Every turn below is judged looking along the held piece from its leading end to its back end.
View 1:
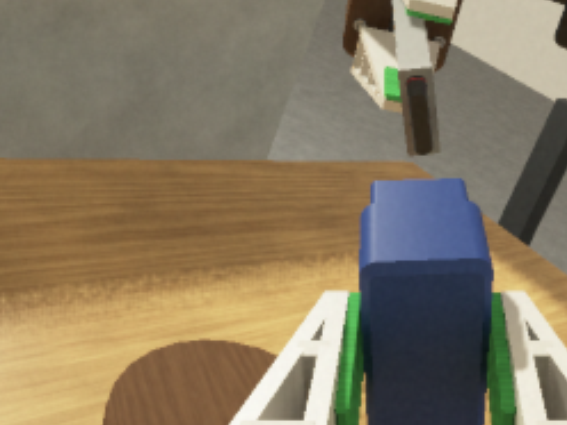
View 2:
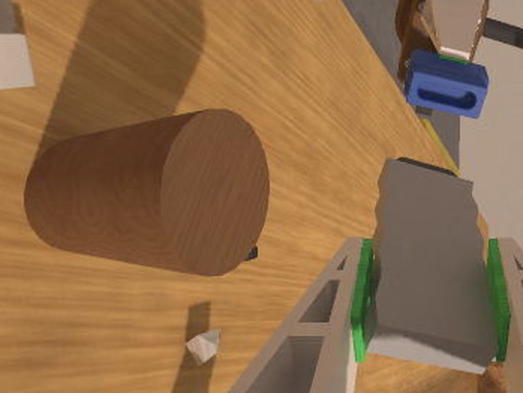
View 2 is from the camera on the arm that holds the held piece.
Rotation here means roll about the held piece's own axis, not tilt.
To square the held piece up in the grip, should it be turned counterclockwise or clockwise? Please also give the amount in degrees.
clockwise, 20°
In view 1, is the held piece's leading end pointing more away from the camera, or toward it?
toward
